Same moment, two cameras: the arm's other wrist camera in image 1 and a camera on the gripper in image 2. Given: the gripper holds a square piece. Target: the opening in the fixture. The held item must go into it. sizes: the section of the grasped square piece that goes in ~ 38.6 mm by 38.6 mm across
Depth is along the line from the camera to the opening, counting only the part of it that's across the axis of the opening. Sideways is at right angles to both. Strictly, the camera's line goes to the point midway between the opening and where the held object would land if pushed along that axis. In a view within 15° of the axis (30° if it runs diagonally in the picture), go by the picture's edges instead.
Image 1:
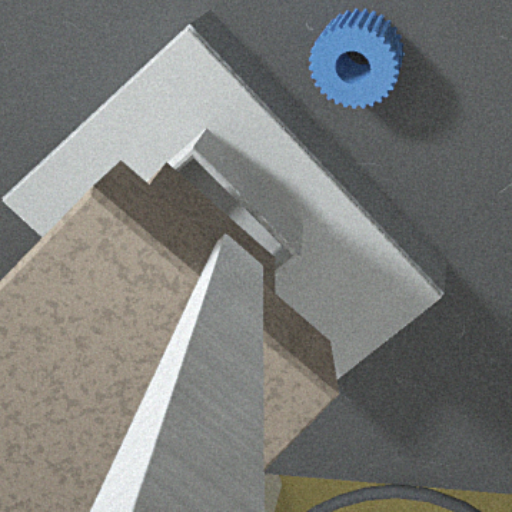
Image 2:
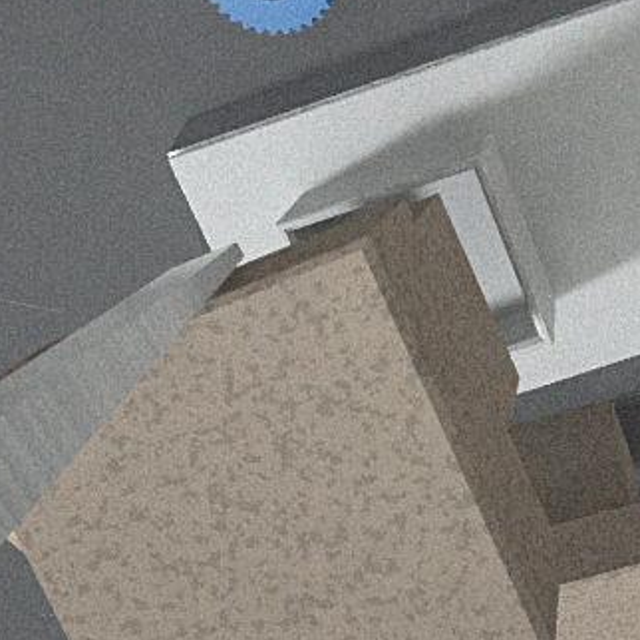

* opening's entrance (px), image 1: [192, 250]
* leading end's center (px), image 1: [171, 263]
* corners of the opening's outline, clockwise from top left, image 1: [93, 246], [192, 159], [288, 255], [191, 336]
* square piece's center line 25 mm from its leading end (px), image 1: [149, 313]
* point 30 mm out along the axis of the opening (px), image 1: [162, 315]
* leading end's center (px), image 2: [386, 323]
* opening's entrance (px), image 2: [417, 286]
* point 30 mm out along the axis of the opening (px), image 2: [384, 374]
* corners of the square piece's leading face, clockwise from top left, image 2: [253, 268], [438, 192], [519, 377], [336, 448]
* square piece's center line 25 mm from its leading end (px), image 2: [342, 391]
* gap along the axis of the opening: 11.6 mm
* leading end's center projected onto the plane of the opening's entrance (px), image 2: [399, 292]
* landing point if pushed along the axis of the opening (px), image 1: [182, 241]

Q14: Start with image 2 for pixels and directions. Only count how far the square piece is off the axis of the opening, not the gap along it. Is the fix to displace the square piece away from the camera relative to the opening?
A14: No

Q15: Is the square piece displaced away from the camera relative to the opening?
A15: Yes

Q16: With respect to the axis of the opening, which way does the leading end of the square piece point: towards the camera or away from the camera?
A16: away

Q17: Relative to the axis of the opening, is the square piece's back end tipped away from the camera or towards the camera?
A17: towards

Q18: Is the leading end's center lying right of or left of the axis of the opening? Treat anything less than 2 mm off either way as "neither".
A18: left

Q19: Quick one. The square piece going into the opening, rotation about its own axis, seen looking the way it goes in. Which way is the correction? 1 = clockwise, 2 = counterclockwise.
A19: 1

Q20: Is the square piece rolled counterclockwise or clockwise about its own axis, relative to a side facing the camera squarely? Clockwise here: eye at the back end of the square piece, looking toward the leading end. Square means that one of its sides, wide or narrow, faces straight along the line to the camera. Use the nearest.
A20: clockwise

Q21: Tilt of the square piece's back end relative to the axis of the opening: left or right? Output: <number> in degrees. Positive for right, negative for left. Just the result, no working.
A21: -5

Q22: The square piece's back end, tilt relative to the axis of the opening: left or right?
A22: left
